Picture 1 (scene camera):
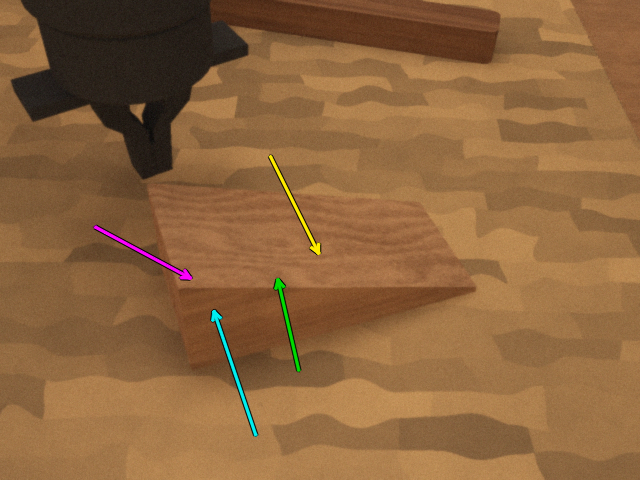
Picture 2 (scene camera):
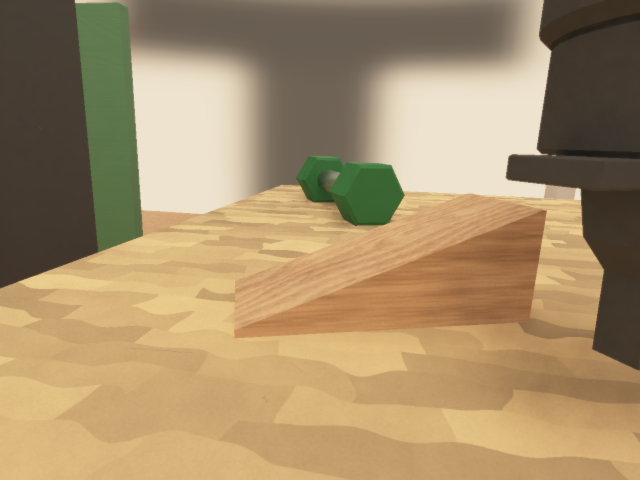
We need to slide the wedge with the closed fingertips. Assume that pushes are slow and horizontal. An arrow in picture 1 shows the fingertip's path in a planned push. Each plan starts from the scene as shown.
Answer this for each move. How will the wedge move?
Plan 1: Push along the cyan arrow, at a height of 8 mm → It slides, and turns clockwise by about 20° (seen from above).
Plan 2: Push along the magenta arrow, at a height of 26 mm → It slides, and turns counterclockwise by about 15° (seen from above).
